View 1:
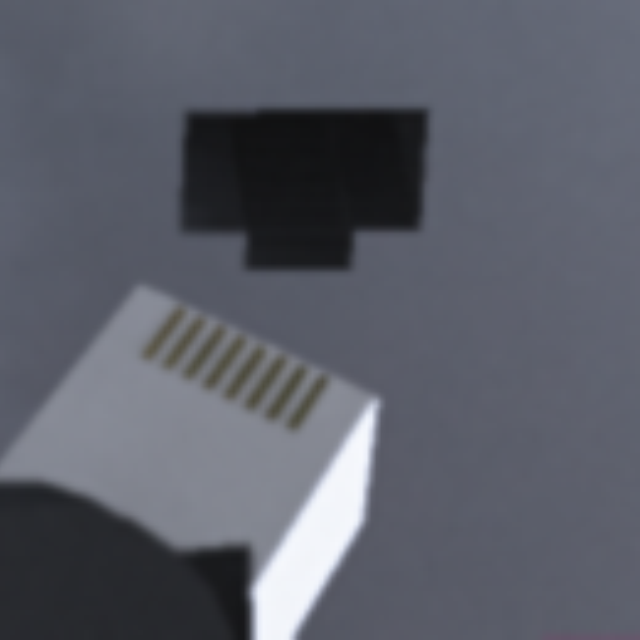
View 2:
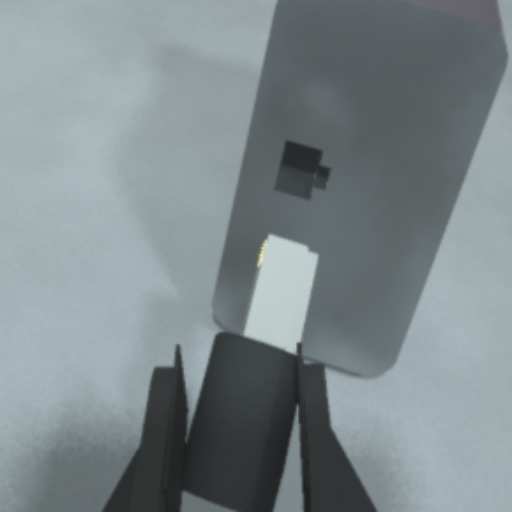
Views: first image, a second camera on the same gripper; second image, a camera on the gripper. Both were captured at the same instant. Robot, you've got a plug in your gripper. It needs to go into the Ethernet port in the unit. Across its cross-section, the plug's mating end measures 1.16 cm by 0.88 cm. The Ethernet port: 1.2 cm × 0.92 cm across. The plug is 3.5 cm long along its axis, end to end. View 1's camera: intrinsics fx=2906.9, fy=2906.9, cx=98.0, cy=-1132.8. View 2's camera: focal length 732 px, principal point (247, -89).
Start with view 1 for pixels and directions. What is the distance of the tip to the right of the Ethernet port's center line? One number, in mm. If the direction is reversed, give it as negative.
-4.1
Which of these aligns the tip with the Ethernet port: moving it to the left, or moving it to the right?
Right
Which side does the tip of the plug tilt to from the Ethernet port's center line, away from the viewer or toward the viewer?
Away
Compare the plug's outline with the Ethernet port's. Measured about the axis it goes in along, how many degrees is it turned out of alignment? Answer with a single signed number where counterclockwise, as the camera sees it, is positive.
-3 degrees
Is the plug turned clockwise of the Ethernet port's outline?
Yes.
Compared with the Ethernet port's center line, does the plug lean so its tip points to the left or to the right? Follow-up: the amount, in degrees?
32 deg right
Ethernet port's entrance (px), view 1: (303, 171)
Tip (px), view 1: (251, 397)
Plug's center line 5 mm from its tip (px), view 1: (199, 472)
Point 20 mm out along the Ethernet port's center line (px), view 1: (362, 490)
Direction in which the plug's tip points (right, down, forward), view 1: [0.49, -0.19, 0.85]
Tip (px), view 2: (284, 246)
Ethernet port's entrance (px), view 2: (298, 170)
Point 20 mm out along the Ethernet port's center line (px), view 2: (278, 256)
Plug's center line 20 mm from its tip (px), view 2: (252, 382)
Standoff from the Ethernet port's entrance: 13.9 mm
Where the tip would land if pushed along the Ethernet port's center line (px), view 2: (297, 188)
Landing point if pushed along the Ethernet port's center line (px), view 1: (220, 184)
